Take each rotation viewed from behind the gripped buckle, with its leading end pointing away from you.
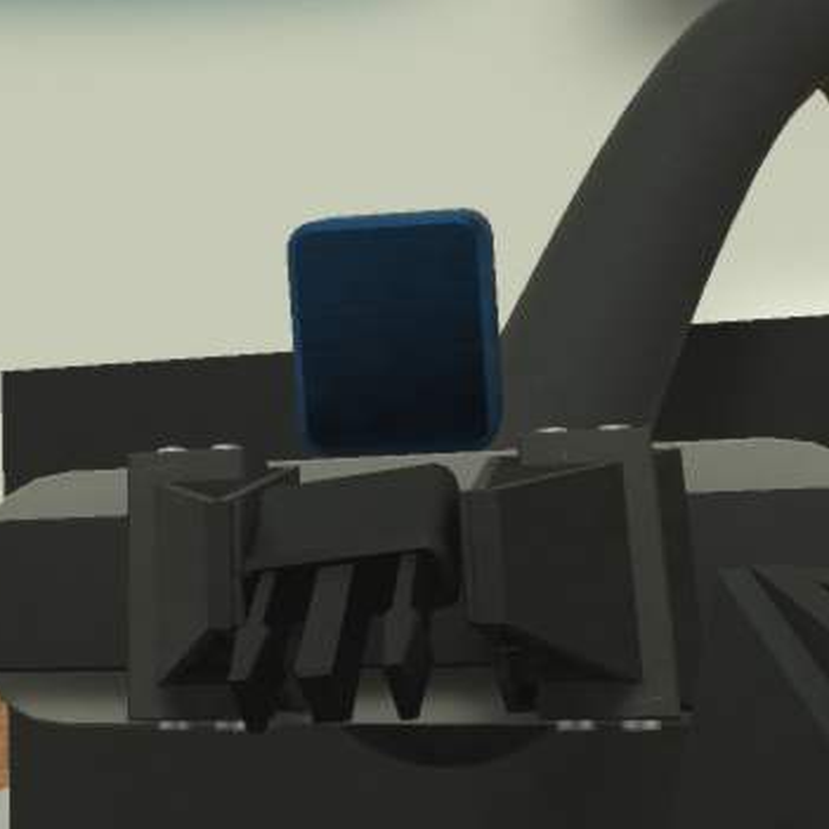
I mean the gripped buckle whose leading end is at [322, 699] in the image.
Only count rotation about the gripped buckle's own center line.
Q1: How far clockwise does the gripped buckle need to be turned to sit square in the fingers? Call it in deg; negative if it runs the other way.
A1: -8
